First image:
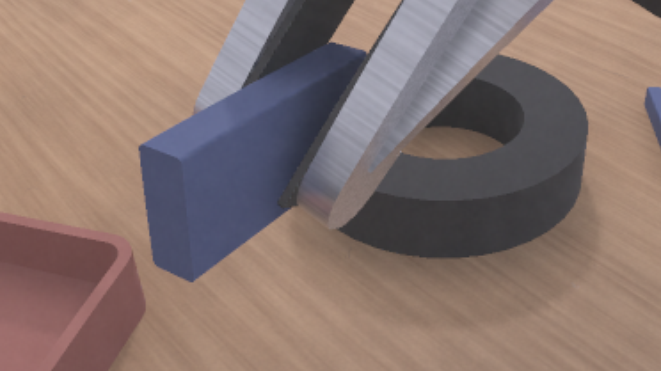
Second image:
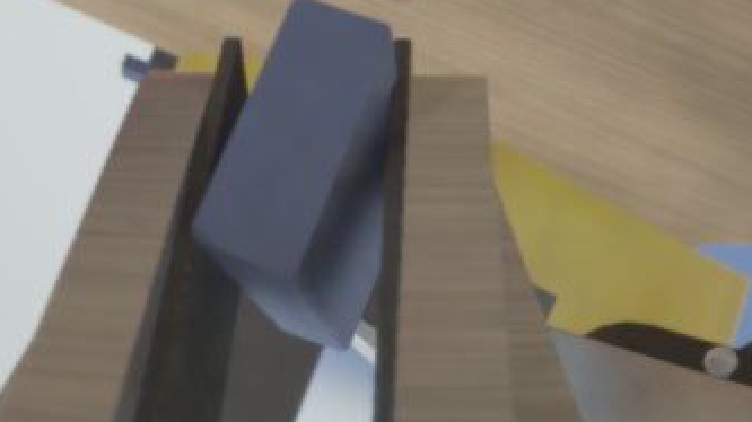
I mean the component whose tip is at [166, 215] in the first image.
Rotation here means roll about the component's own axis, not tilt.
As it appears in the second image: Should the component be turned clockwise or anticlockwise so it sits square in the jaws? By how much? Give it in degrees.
anticlockwise, 19.3 degrees
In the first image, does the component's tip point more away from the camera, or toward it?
toward
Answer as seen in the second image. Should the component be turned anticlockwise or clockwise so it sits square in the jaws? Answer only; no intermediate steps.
anticlockwise
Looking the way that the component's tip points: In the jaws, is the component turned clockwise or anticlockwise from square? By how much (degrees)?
clockwise, 19.3 degrees
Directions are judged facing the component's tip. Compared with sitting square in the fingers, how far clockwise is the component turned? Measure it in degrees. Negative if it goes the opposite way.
-19.3
